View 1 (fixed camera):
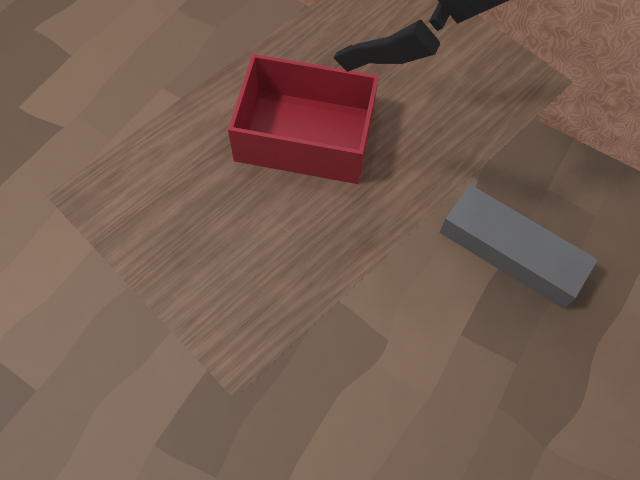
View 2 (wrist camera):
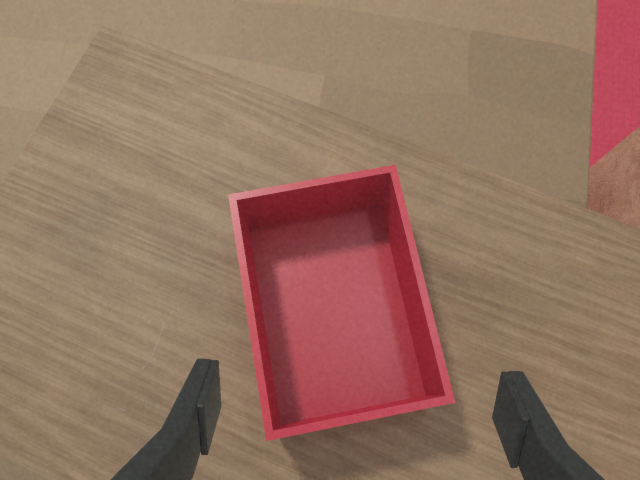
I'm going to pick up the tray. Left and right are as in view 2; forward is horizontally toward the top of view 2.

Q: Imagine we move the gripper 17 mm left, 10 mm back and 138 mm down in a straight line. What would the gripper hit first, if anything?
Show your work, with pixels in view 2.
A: Path of the gripper's tip: (357, 388) to (308, 410)
Height above the table: 175 mm to 37 mm
After 121 mm, a finger hits the tray at (391, 414).
Answer: The tray
